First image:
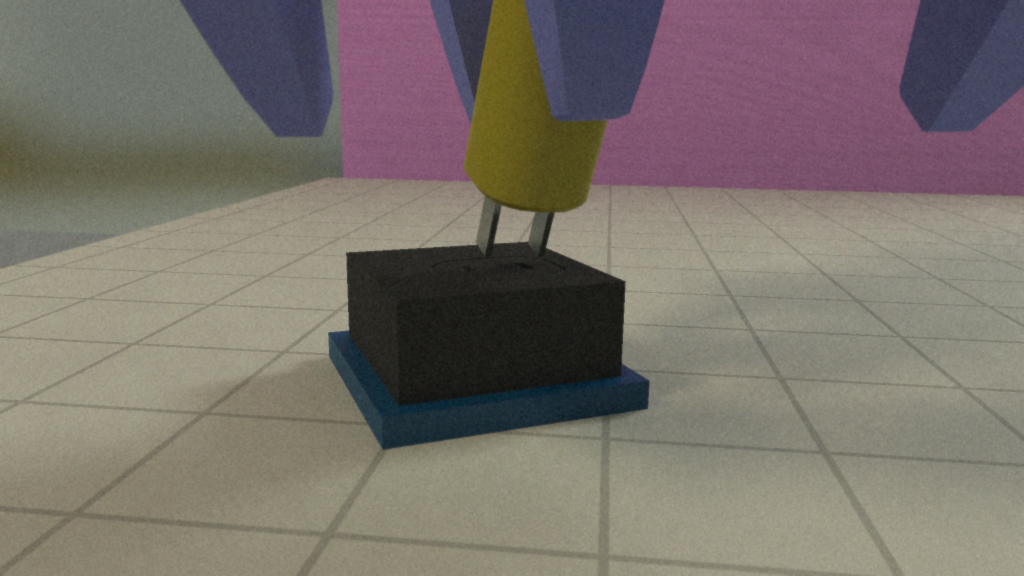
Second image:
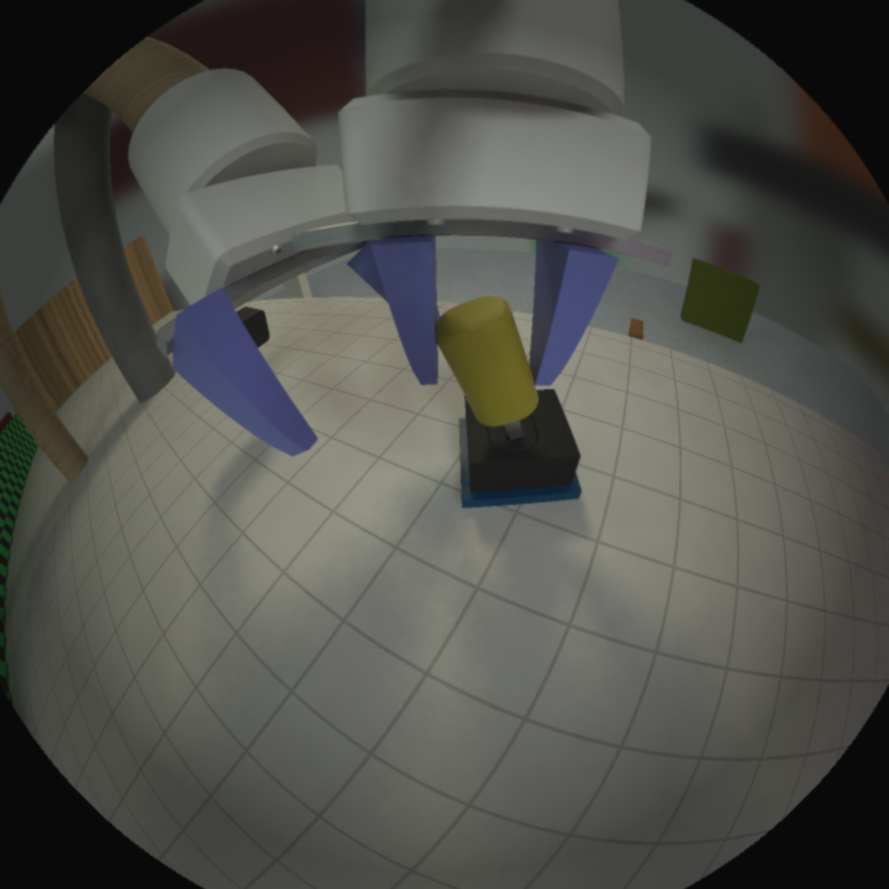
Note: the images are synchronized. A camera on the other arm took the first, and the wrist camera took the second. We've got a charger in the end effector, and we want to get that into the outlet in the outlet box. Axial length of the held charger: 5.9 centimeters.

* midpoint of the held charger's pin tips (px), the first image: (509, 250)
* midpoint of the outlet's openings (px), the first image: (498, 267)
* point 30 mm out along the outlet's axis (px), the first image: (499, 129)
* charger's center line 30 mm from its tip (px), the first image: (538, 121)
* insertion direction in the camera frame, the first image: [-0.01, 0.97, 0.23]
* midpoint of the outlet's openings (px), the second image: (511, 427)
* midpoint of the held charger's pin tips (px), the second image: (515, 426)
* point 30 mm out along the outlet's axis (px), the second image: (514, 372)
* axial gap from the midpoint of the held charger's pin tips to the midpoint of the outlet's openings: 3 mm
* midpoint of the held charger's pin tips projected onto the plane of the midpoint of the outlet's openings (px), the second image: (514, 432)
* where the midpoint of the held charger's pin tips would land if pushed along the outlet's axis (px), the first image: (509, 265)

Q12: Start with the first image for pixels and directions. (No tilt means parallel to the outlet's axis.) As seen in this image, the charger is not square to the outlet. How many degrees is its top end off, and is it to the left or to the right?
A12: 10 degrees, to the right

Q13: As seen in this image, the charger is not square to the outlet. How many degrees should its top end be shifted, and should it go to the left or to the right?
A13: 10 degrees, to the left

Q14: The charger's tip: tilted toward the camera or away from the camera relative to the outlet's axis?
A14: away

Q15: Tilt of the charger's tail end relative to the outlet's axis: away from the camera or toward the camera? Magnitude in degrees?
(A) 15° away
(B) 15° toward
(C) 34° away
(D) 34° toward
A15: B

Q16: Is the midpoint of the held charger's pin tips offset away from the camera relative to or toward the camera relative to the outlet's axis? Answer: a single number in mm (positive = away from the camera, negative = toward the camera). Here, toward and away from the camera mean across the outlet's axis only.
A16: 2

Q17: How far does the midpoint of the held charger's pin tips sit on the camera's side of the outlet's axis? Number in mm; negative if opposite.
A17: -2

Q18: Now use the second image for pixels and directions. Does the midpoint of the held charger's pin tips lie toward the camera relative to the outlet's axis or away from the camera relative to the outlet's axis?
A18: toward

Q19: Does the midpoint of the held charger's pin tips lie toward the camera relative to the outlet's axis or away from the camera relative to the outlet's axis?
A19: toward
